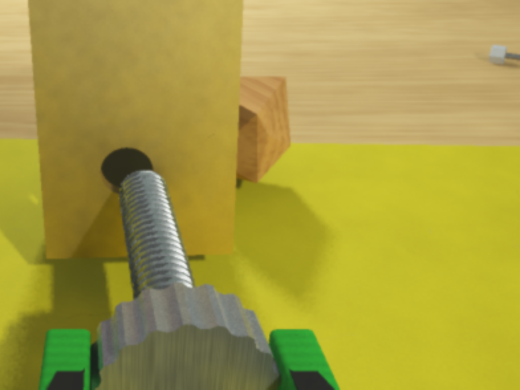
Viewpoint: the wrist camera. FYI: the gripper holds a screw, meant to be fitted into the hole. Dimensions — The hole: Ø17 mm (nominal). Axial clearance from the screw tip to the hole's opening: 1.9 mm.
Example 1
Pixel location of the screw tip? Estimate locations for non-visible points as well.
(142, 190)
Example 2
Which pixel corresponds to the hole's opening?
(126, 171)
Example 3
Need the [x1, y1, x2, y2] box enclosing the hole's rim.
[100, 147, 153, 195]
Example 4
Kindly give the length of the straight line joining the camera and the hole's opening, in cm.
18.9 cm
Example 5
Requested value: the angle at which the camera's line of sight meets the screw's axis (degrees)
33.1
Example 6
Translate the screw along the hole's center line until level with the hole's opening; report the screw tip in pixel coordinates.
(142, 187)
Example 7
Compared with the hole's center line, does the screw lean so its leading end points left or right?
Left
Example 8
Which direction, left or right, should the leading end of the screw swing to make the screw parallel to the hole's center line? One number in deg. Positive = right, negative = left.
3.0
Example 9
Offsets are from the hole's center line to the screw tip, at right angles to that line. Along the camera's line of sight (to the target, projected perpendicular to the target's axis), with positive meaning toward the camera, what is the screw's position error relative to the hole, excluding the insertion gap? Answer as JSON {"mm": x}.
{"mm": -6.1}
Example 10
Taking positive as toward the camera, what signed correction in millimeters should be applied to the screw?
+6.1 mm
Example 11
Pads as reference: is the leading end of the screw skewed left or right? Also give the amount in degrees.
3.3° left
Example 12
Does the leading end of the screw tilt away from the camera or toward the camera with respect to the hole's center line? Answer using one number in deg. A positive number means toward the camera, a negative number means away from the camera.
3.6
